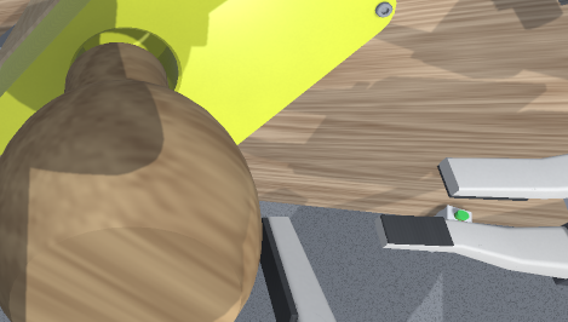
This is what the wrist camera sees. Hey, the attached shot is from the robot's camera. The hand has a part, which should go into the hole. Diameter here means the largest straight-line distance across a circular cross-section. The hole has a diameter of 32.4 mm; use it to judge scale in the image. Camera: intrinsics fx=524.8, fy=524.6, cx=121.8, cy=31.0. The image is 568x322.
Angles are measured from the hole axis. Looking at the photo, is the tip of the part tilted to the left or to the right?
To the left.

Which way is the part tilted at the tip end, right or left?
Left

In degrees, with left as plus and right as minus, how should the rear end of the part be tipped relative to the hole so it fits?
+2°

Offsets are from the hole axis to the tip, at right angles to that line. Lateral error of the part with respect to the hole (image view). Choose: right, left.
Left
